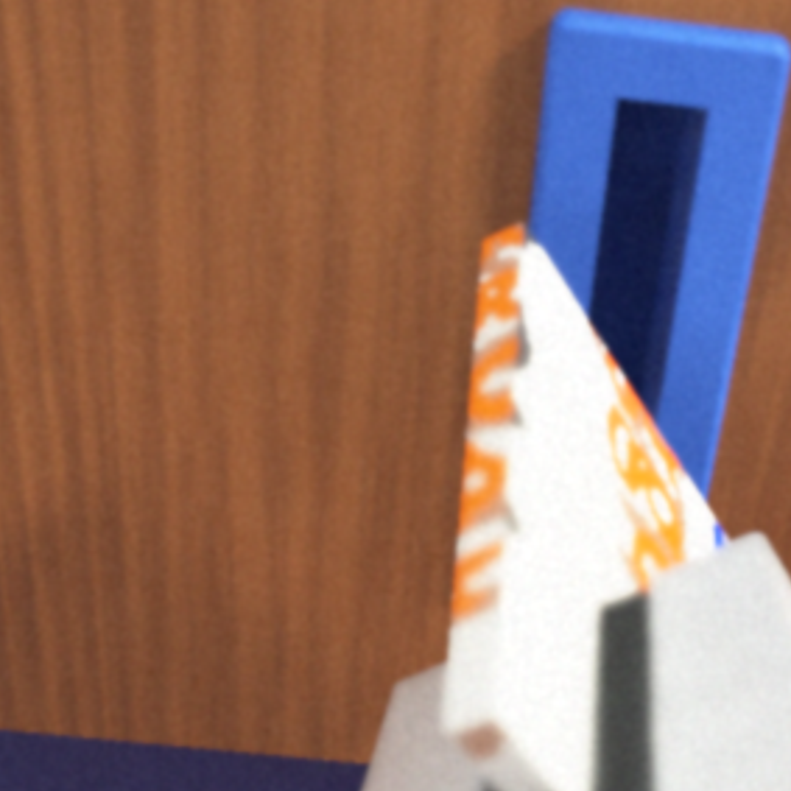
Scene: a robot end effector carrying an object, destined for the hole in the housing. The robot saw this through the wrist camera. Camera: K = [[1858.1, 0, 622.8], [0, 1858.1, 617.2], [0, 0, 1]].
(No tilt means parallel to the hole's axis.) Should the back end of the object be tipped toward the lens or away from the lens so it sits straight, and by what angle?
Toward the lens, 2°
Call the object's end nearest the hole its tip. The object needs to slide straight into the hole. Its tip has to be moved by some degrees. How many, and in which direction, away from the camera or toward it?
2 degrees, away from the camera.
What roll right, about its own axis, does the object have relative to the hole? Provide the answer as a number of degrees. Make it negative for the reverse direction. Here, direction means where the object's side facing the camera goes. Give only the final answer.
-35
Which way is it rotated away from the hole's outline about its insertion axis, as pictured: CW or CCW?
CCW
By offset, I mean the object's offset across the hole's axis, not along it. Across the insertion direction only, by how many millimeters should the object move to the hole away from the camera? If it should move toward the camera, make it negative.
-1.2 mm
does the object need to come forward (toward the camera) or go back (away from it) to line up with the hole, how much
forward, 1.2 mm
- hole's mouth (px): x=627, y=340
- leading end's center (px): x=624, y=415
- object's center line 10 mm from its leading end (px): x=627, y=543
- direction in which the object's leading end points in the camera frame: [-0.01, -0.67, 0.74]
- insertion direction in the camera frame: [0.00, -0.64, 0.77]
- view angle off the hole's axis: 31°
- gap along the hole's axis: 5.2 mm
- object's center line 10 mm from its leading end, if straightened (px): x=624, y=536
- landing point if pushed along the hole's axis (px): x=625, y=359
